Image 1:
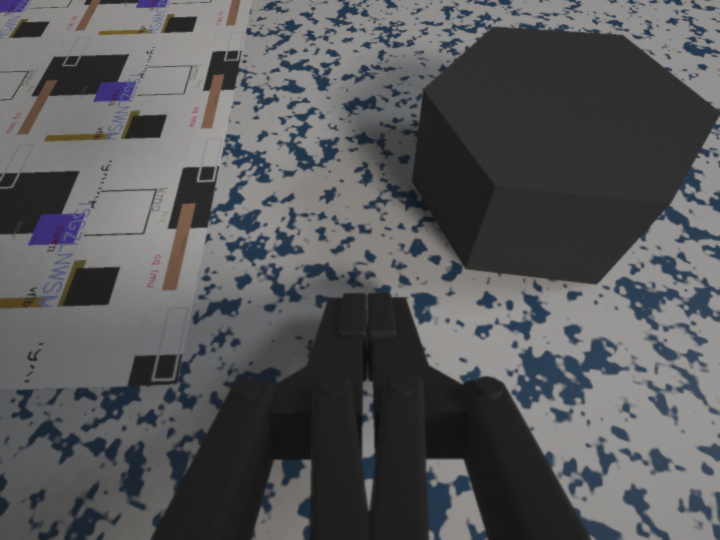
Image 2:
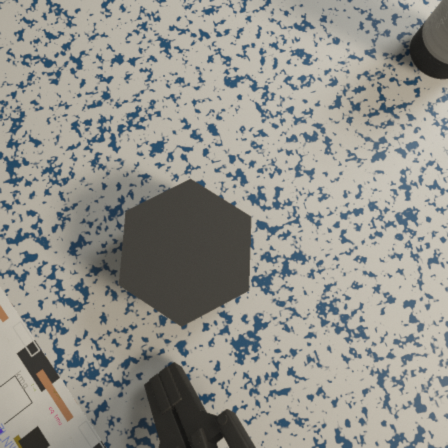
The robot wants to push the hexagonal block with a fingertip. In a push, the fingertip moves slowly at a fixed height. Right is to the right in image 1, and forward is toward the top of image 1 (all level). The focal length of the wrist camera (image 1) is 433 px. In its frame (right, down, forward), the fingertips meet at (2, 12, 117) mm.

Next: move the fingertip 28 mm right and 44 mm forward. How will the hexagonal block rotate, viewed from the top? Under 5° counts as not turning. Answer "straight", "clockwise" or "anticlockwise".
clockwise
